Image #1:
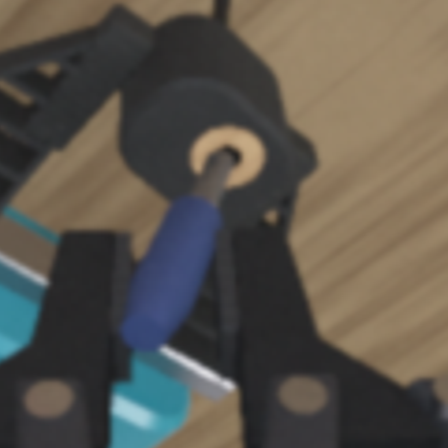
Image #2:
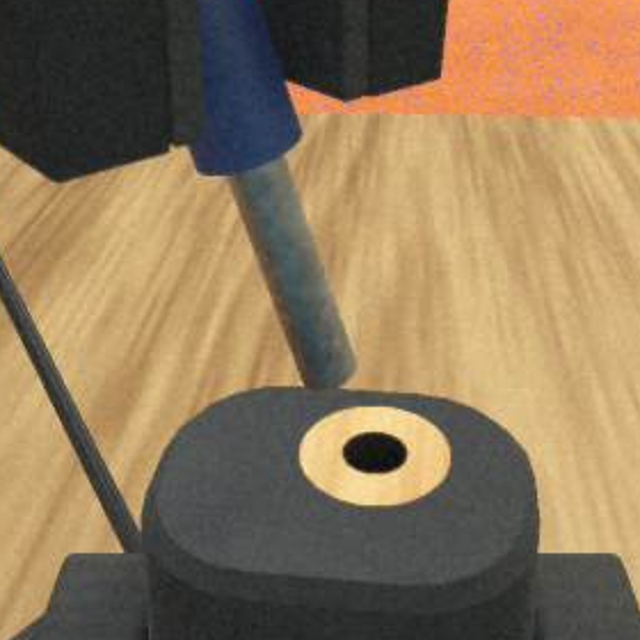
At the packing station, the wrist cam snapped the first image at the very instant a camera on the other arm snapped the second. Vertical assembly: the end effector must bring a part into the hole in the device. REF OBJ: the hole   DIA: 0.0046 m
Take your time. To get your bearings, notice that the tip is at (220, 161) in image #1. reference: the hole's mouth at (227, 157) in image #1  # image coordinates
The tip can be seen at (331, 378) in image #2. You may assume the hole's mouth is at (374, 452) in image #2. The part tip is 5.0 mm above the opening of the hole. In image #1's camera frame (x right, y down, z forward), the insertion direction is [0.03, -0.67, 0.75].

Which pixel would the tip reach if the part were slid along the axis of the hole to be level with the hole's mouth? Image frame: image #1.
(218, 141)
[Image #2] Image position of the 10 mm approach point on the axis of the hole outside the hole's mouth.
(376, 325)
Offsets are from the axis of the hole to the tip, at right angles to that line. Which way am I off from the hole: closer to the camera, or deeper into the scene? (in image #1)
Closer to the camera.
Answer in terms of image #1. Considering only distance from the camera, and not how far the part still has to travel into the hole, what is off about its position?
It is too close to the camera
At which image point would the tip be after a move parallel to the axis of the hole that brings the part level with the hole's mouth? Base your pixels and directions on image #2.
(332, 440)
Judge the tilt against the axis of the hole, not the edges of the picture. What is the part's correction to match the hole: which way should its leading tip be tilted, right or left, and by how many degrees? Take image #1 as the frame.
Left, 12.7 degrees
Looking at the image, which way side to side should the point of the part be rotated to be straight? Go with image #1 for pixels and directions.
Left
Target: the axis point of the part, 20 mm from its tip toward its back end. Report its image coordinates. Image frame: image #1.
(190, 229)
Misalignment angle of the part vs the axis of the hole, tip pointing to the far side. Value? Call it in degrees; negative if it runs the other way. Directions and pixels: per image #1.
11.3
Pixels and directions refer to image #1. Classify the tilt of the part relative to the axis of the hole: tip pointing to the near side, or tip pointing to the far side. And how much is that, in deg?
11.3° to the far side
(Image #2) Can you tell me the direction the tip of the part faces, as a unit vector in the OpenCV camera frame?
[0.29, 0.91, 0.29]
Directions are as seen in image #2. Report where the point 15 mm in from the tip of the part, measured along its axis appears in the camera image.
(263, 189)
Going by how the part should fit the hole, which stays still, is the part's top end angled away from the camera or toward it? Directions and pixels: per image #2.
The top end is angled 1.8 degrees toward the camera.
